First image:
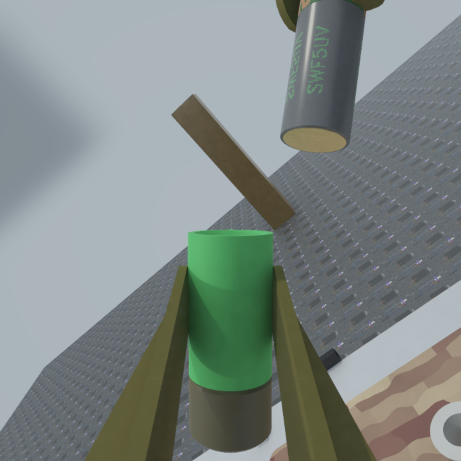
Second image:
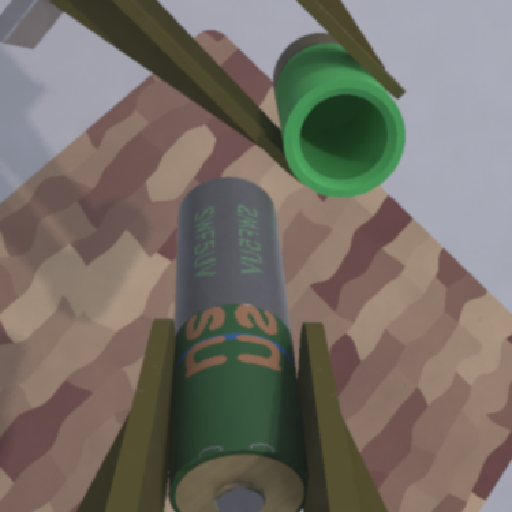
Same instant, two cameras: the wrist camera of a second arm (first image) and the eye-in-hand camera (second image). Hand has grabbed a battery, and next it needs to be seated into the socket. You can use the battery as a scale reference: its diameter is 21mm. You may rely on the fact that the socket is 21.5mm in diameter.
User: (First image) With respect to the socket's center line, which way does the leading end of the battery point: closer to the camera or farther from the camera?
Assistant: Closer
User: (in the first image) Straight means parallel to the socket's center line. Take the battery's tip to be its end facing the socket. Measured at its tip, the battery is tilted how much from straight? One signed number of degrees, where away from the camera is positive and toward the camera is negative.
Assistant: -12°
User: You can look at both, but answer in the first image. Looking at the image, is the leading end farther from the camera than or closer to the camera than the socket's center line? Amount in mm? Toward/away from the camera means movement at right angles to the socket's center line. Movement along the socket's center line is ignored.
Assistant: Closer, 12 mm
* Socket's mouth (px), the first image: (230, 232)
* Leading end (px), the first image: (314, 141)
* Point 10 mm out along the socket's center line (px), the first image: (230, 203)
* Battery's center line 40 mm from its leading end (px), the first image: (330, 21)
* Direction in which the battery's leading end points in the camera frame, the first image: [-0.16, 0.98, -0.13]
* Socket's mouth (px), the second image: (344, 140)
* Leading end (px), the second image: (227, 217)
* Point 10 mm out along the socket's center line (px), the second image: (349, 152)
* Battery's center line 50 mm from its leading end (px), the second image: (235, 393)
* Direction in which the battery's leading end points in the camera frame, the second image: [-0.05, -0.62, 0.78]
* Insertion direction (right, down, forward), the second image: [-0.02, -0.40, 0.92]
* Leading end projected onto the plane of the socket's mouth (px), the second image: (228, 174)
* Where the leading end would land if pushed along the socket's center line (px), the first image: (312, 236)
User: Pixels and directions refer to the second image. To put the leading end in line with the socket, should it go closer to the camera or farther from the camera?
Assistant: Closer
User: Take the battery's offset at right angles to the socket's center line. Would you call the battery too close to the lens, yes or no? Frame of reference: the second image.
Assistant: No
